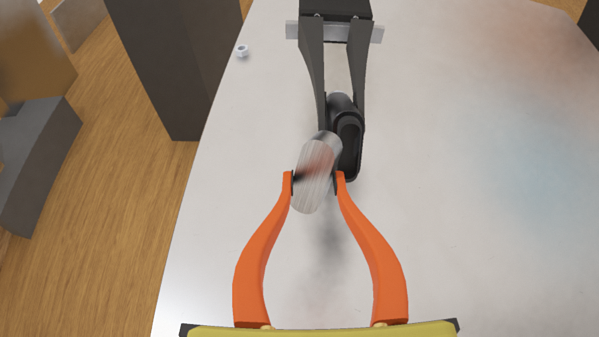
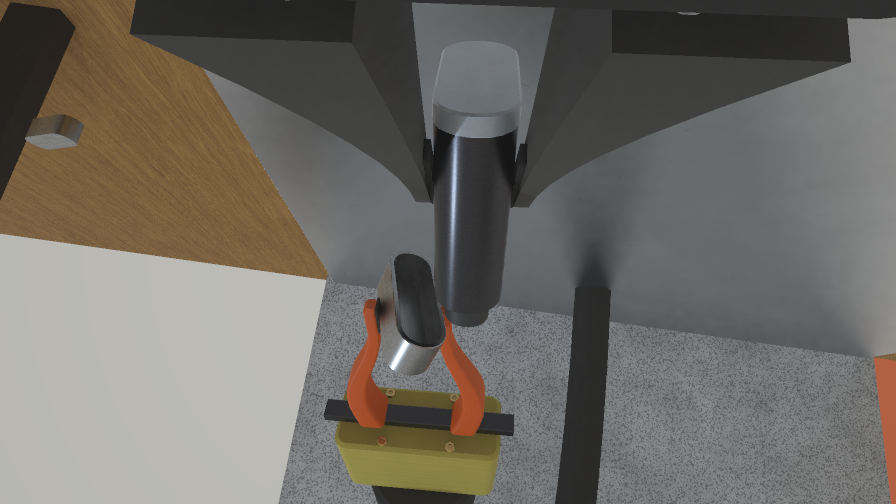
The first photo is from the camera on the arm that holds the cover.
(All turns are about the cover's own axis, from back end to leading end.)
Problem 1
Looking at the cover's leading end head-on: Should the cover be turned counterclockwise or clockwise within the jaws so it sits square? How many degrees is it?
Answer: clockwise, 15.1°
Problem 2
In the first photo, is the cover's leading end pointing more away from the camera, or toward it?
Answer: away
